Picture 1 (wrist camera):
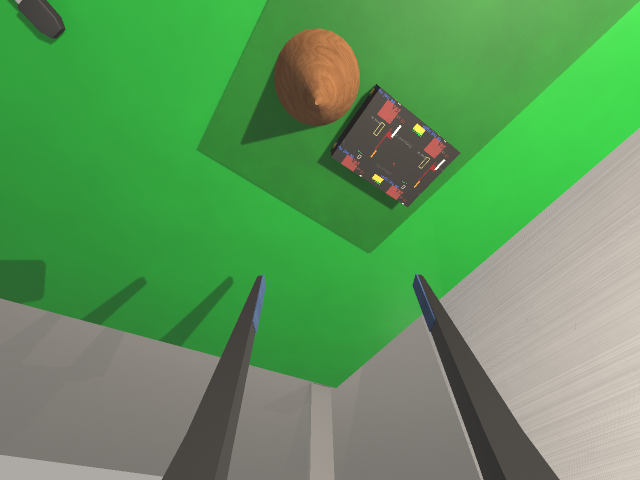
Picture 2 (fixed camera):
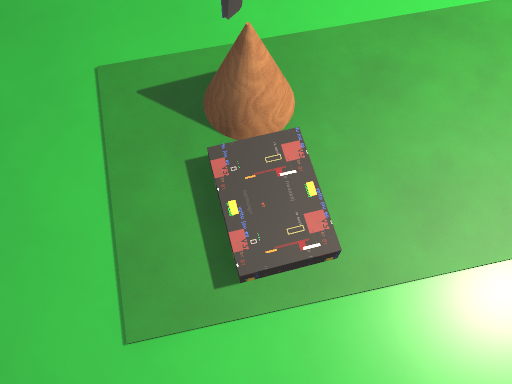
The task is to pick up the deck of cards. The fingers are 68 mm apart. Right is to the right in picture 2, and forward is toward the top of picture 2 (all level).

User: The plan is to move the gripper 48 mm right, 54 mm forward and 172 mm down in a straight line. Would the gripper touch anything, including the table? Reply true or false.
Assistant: true
